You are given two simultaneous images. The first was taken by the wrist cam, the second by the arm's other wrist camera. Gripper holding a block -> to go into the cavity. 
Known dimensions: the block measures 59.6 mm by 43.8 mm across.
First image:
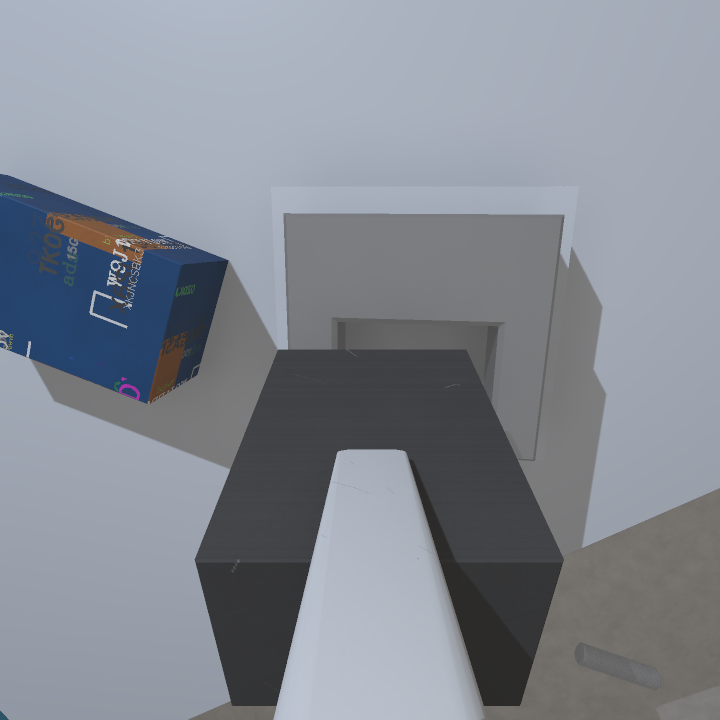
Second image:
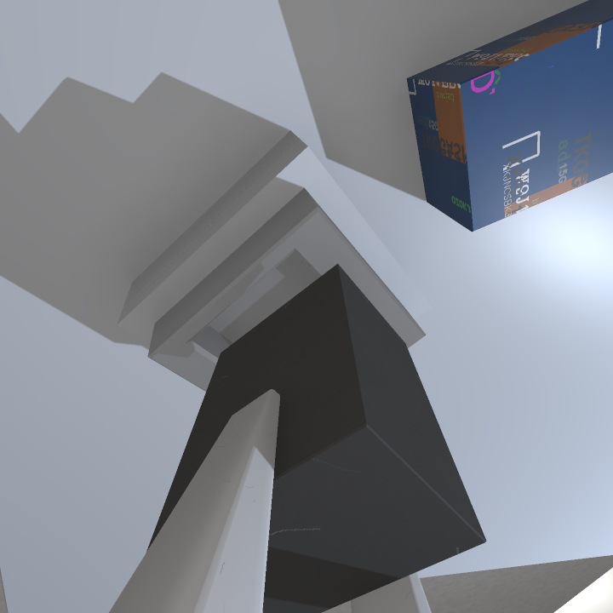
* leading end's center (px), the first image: (371, 407)
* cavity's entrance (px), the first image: (414, 382)
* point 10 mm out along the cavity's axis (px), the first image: (414, 390)
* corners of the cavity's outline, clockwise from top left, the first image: (336, 322), (499, 327), (489, 440), (337, 432)
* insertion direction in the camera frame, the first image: [0.10, -0.26, 0.96]
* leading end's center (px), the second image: (312, 347)
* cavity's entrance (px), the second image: (276, 329)
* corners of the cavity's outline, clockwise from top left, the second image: (191, 343), (294, 254), (355, 316), (261, 390)
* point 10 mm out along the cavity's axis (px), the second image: (279, 342)
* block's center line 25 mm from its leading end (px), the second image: (312, 388)
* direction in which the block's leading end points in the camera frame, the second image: [0.00, -0.46, 0.89]
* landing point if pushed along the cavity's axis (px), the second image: (299, 309)
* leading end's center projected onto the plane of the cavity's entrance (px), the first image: (377, 382)
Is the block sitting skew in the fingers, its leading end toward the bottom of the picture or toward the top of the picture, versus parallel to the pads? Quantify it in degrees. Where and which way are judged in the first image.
0 degrees
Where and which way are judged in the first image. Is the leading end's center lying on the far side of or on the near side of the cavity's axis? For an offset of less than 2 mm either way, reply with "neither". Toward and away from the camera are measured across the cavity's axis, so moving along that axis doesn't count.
neither
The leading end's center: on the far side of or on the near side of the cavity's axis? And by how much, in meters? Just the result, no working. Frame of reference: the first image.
0.0015 m to the far side
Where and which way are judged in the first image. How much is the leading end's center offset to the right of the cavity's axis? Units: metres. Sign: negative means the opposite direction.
-0.0145
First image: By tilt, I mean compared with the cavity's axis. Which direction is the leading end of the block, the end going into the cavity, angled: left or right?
left
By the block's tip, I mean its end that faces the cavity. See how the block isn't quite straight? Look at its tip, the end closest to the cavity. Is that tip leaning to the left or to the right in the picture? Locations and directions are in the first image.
Left
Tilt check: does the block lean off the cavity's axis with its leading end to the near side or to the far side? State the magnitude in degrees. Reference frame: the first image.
12 degrees to the near side
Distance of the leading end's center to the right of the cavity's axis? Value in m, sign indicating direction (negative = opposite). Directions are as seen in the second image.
+0.0127
